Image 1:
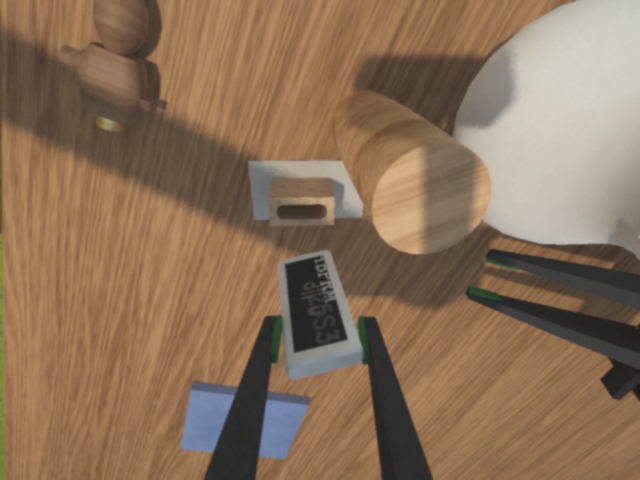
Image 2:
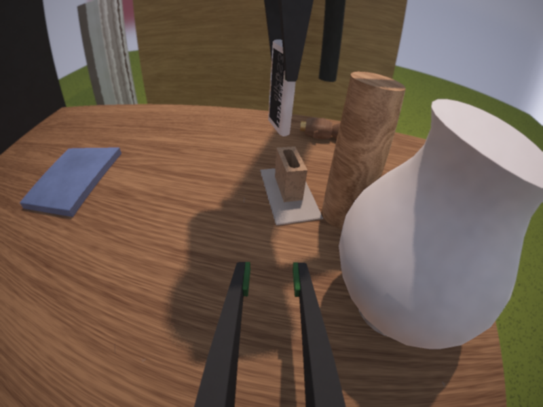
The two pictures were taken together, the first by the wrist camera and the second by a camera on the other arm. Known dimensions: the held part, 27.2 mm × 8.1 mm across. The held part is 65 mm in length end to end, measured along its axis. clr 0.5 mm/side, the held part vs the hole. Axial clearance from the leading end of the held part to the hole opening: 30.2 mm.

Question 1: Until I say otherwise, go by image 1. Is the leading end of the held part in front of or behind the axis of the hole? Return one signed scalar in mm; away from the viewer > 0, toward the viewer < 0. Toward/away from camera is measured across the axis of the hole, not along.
13
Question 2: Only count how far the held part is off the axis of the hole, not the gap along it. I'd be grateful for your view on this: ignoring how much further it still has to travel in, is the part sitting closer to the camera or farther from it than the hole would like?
farther
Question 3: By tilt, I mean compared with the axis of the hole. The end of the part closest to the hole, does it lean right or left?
It leans left.
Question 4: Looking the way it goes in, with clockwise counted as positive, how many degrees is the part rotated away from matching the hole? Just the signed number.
-11
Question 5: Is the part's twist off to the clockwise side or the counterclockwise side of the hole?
counterclockwise
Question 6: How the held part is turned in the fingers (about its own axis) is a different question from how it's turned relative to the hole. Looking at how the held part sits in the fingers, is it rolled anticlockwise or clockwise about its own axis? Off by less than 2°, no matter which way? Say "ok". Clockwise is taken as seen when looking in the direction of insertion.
Anticlockwise
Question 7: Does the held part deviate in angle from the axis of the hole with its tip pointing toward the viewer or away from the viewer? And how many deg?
0°
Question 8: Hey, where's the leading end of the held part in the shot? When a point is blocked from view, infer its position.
[304, 260]
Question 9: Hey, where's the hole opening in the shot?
[301, 212]
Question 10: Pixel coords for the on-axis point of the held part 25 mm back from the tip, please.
[310, 291]
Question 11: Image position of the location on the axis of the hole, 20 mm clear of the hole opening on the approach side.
[302, 228]
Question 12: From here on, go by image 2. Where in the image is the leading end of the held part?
[278, 127]
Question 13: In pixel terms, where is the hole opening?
[291, 158]
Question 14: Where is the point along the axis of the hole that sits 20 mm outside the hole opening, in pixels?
[293, 137]
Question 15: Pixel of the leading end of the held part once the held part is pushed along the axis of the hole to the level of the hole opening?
[276, 159]
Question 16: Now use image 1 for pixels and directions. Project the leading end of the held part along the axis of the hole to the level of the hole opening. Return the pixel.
[303, 231]
